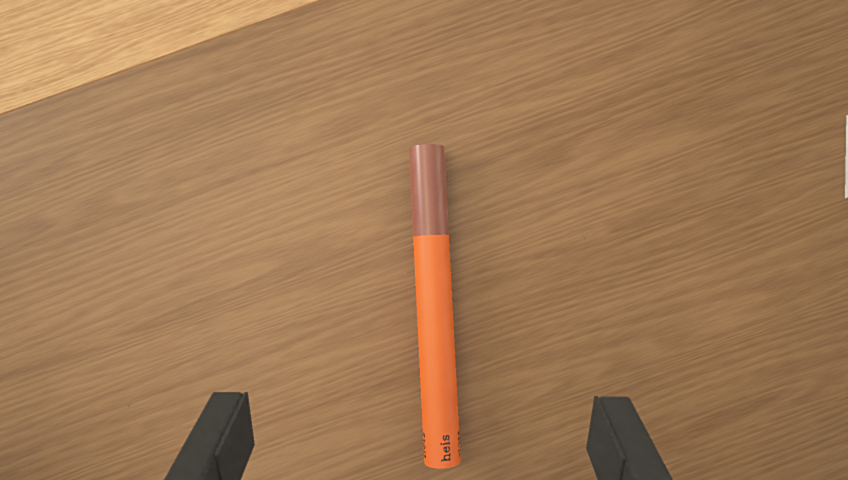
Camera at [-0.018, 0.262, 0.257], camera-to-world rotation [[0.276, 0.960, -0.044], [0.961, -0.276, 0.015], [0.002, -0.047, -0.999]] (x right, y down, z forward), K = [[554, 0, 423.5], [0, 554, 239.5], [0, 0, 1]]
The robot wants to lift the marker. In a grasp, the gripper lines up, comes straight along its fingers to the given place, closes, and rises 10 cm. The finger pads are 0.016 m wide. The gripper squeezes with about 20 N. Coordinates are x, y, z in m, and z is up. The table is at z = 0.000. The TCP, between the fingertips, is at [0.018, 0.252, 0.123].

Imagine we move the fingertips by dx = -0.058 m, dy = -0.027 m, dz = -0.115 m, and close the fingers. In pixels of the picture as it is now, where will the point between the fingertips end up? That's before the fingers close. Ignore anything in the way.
[327, 240]

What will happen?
A finger hits the marker on the way in.

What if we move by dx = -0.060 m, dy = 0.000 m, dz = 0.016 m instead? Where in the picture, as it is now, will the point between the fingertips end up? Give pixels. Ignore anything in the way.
[343, 169]

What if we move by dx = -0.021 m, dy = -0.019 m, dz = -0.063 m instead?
[353, 328]
